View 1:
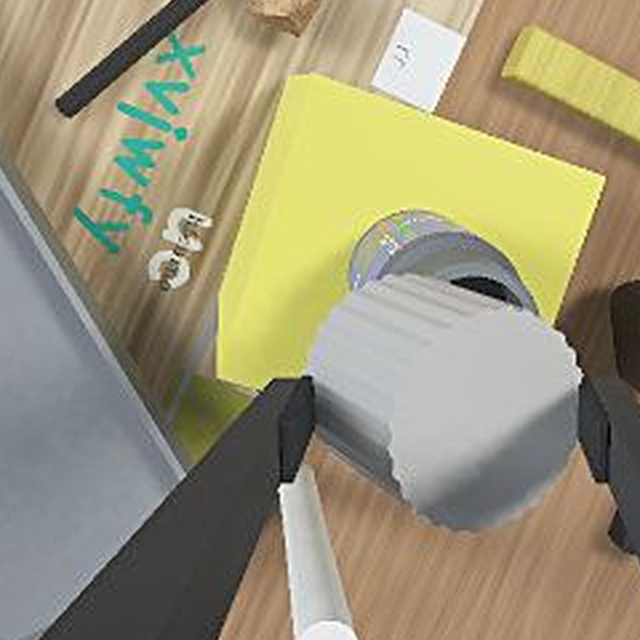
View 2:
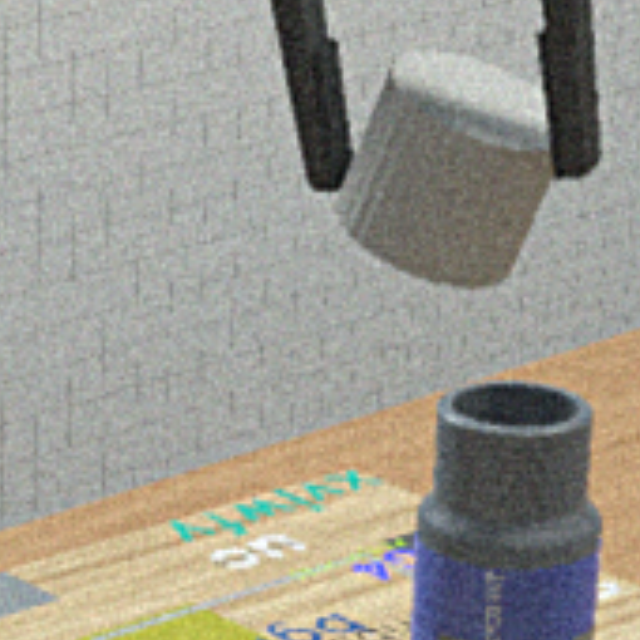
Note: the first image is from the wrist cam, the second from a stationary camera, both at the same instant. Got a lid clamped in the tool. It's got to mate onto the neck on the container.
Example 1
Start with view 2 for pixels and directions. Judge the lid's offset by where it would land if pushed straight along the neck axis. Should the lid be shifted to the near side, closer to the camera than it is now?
Yes

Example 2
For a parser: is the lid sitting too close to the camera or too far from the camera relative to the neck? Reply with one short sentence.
It is too far from the camera.

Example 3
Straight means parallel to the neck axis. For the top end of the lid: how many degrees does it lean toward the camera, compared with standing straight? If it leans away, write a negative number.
+8°

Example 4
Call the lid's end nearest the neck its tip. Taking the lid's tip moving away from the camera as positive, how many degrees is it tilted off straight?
8°

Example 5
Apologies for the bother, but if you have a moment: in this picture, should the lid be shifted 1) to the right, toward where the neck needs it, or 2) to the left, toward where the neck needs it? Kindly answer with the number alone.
1

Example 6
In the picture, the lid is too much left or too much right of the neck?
Too much left

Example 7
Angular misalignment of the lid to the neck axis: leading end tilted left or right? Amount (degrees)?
19 deg left

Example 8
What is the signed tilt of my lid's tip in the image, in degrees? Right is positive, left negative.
-19°
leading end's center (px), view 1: [396, 373]
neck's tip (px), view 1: [472, 334]
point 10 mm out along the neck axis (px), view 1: [485, 348]
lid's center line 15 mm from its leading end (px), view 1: [450, 400]
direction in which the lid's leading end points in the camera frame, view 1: [-0.52, -0.20, 0.83]
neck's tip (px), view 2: [515, 405]
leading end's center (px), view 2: [423, 236]
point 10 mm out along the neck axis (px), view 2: [518, 345]
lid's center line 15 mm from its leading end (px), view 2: [457, 155]
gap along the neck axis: 25 mm
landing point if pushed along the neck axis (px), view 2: [416, 388]
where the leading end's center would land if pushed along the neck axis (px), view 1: [373, 335]
